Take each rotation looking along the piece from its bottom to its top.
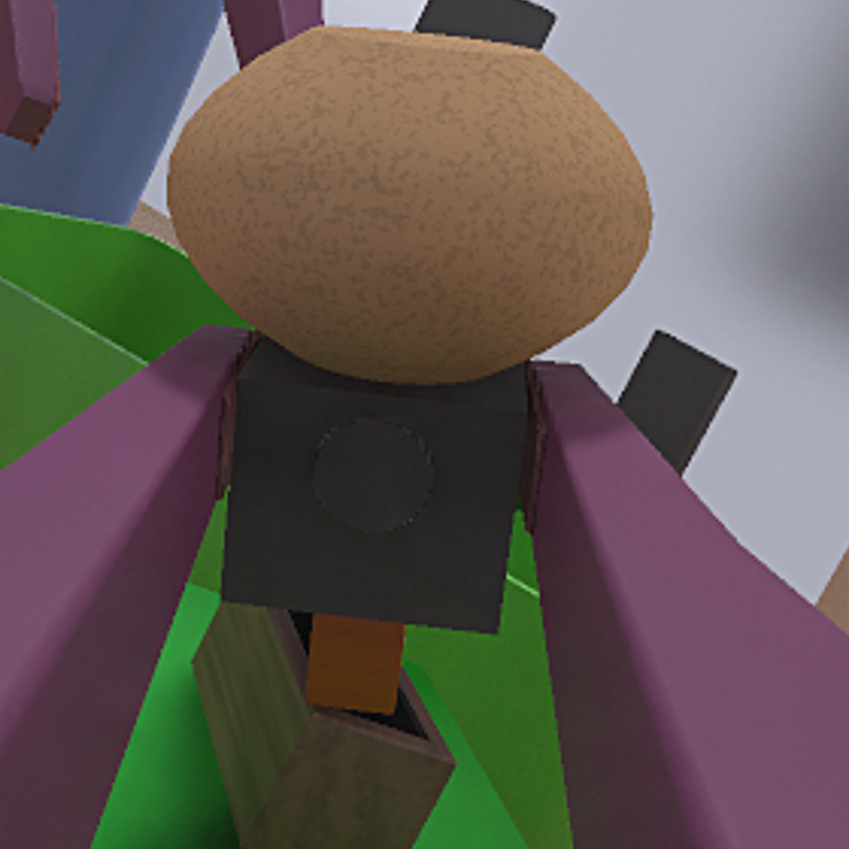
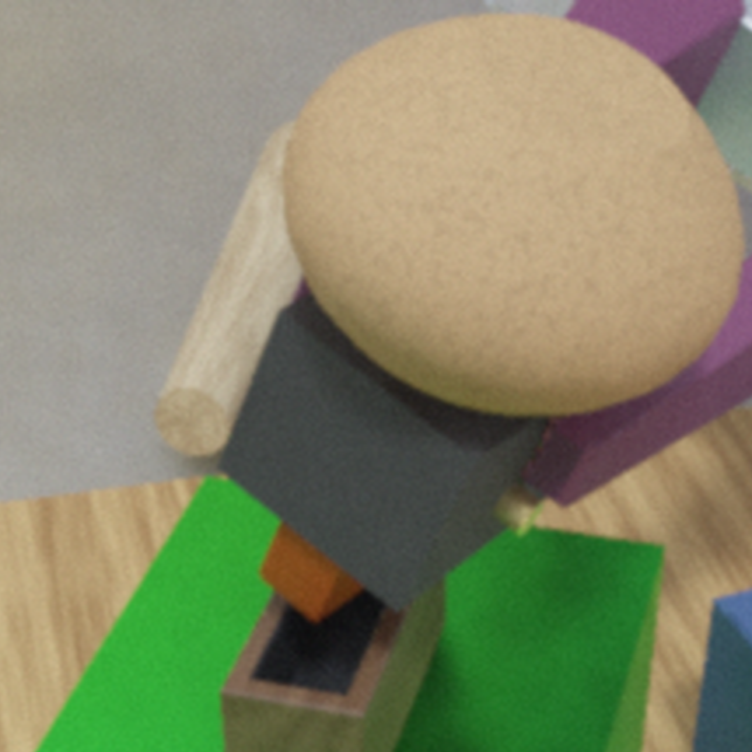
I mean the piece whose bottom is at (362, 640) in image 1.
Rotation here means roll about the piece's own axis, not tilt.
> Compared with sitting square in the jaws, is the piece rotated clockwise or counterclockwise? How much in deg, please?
2.2 degrees counterclockwise
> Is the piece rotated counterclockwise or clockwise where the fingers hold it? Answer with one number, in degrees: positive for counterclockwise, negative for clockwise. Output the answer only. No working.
2.2
